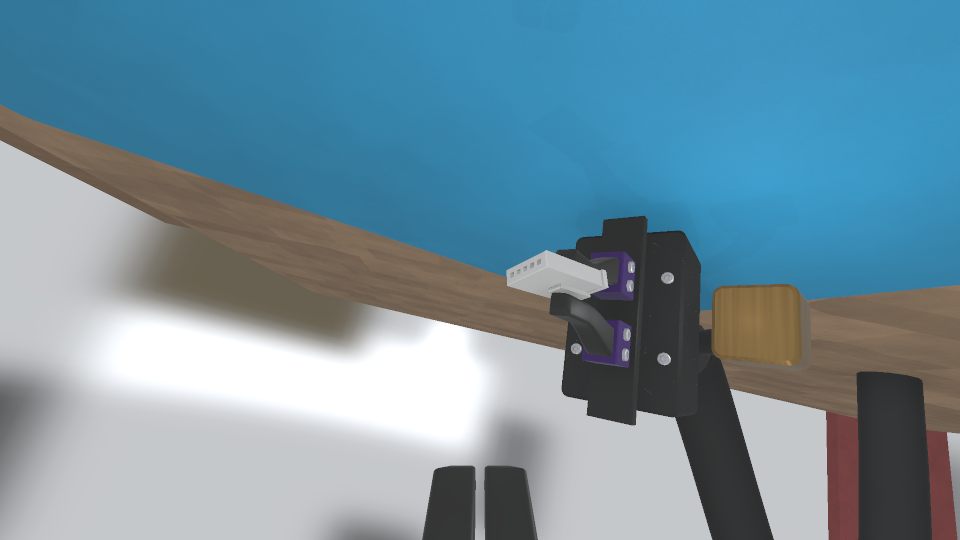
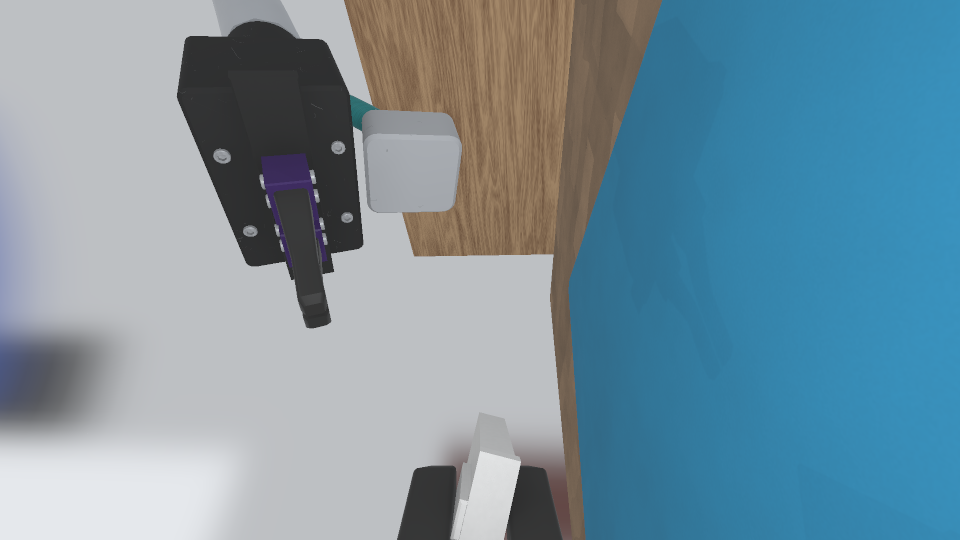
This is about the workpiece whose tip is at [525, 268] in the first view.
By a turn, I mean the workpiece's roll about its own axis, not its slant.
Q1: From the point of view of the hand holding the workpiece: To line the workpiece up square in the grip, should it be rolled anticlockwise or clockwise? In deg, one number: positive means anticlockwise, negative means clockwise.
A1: 14
